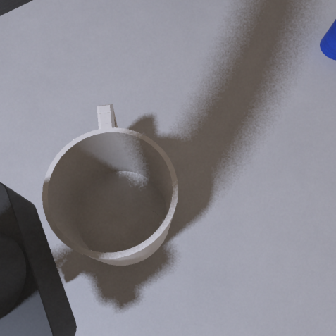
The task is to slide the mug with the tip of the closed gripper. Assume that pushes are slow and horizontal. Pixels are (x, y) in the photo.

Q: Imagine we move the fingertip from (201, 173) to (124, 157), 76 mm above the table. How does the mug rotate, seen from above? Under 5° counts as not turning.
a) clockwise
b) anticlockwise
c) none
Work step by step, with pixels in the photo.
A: In the photo, it goes mostly left.
The center of mass is at (117, 198). Projected to the push's height, it's at (110, 182).
The push's line passes above the center of mass.
Pushing left, above the center of mass, turns it counterclockwise.
Answer: b
